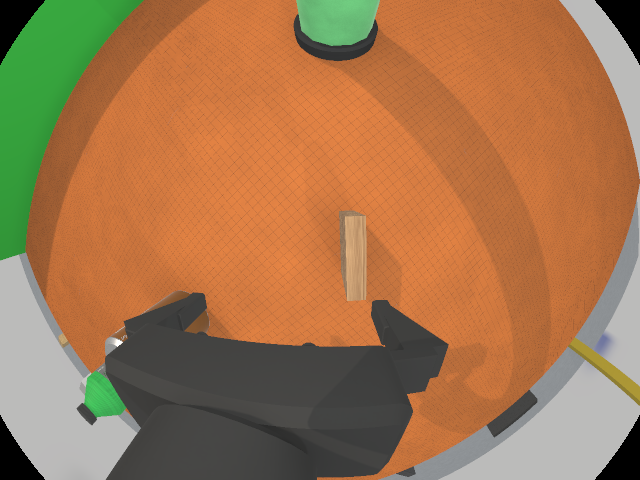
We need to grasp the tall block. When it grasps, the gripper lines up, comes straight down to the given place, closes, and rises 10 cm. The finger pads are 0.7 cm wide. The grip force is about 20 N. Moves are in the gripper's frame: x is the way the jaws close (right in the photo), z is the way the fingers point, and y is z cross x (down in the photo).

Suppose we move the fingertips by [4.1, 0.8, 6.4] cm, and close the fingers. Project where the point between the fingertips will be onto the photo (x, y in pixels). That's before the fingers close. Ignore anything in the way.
[349, 279]

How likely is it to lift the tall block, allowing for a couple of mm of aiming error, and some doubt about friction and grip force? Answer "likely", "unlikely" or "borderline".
likely

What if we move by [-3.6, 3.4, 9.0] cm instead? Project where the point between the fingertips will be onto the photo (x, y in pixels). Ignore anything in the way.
[265, 293]

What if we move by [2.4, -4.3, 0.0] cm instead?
[330, 226]
